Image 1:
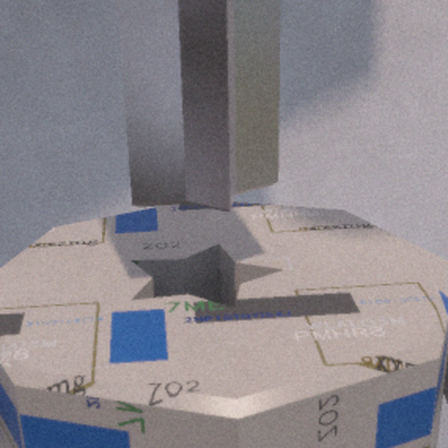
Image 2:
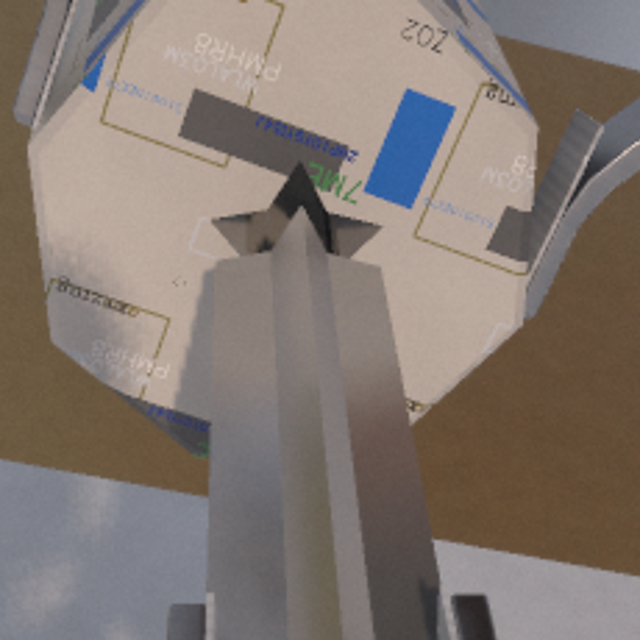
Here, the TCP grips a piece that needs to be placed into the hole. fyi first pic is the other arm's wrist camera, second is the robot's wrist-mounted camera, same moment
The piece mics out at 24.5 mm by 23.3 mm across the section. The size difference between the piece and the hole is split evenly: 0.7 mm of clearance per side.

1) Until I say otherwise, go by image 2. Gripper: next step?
It's lined up and straight, so slide it straight in.
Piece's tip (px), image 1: (197,190)
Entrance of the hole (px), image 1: (199,275)
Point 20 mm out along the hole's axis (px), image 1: (195,155)
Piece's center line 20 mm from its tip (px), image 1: (193,57)
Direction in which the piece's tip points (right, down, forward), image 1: [0.04, 0.87, 0.50]
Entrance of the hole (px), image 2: (294,250)
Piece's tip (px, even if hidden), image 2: (296,287)
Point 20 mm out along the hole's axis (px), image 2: (299,303)
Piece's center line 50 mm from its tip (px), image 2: (309,450)
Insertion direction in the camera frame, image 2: [-0.01, -0.60, 0.80]
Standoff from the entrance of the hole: 15 mm
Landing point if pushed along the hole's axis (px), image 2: (293,249)
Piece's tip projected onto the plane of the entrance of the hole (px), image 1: (201,274)
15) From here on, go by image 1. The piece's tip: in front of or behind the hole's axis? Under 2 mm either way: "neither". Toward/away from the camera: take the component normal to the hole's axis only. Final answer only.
neither
